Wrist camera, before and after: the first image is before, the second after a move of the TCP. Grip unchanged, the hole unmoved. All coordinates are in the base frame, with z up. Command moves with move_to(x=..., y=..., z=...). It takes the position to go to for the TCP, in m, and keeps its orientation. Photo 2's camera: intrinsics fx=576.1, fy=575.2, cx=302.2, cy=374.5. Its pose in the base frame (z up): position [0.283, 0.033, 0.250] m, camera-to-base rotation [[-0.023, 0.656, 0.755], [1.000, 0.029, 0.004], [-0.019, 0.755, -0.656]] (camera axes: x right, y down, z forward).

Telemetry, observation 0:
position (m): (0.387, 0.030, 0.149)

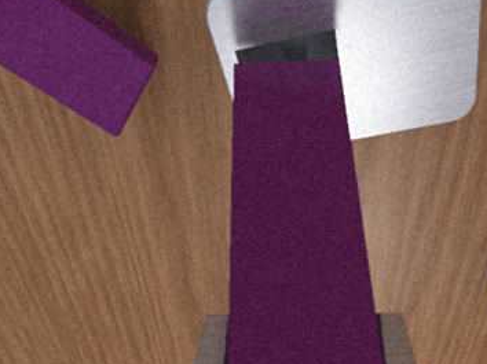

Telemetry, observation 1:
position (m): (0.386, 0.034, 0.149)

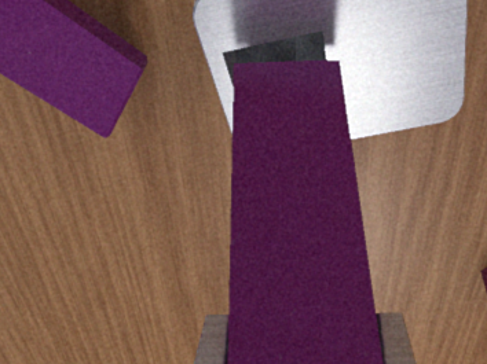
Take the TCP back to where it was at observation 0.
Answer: move_to(x=0.387, y=0.030, z=0.149)
